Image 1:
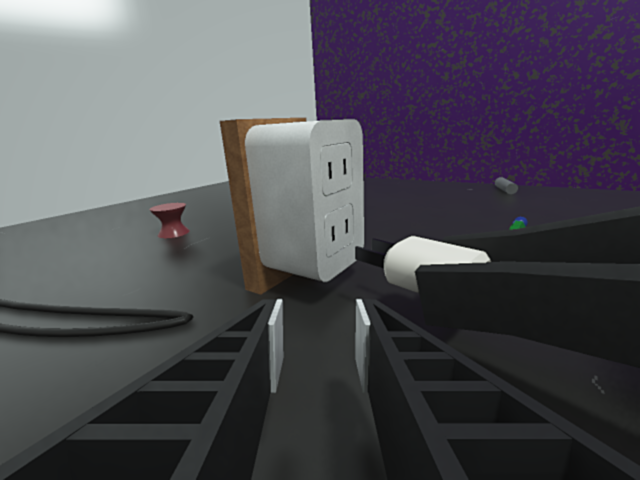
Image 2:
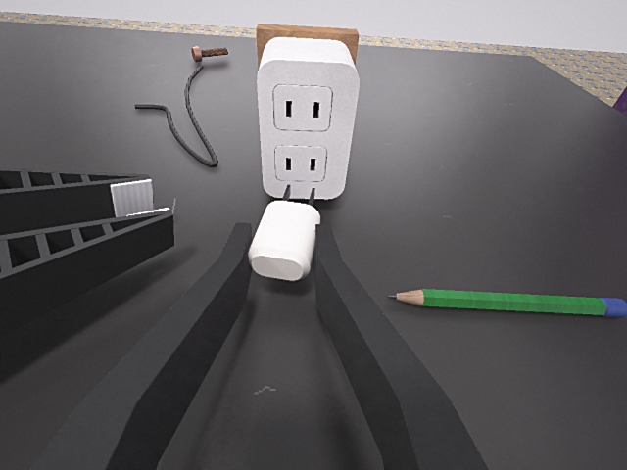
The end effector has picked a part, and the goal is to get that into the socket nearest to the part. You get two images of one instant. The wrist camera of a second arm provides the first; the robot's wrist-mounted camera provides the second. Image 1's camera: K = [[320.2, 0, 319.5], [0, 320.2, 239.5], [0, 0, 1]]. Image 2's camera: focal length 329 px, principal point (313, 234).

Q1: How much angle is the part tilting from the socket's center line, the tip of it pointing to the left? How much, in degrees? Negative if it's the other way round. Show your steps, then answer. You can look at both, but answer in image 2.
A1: Tip at (301, 190)
50 mm back along its center line: (278, 263)
If it were straight, that would be at (302, 264)
The difference has a component of 23.7 px to the left
At about 2.49 px/mm, that's 23.7 / 2.49 = 9.5 mm
Its back end leans asin(9.5 / 50) = 11° that way, so its tip points to the right
Final answer: -11

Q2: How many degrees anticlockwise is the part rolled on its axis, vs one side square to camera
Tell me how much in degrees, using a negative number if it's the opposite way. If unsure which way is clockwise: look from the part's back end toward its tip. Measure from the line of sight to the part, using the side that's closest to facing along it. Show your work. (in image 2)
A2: Across its tip, its midline runs from (287, 188) to (315, 192)
Square to the camera, that would run from (288, 186) to (314, 195)
So it's rolled about 12° anticlockwise
Final answer: +12

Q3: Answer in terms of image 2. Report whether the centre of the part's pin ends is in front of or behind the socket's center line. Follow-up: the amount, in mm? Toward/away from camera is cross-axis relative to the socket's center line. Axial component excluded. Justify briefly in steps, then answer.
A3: Image 2: tip at (301, 190), socket at (300, 164)
Image 1: tip at (364, 248), socket at (340, 229)
Let g be the gap along the axis, d the offset away from image 2's camera, and s the offset to the right in image 2
s ≈ 0.2 mm
In image 2 it looks 13.2 mm out along the axis: 0.52 g + 0.85 d = 13.2
In image 1 it looks 12.4 mm out along the axis: 0.87 g + 0.2 d + 0.46 s = 12.4
Solving: g = 12.3 mm, d = 8.0 mm
Final answer: behind, 8.0 mm
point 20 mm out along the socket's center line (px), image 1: (378, 235)
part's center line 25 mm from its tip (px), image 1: (411, 261)
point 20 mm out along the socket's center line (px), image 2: (300, 186)
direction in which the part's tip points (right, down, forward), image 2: [0.16, -0.68, 0.72]
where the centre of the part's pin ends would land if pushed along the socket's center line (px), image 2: (301, 177)
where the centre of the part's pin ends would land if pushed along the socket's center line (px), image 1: (341, 244)
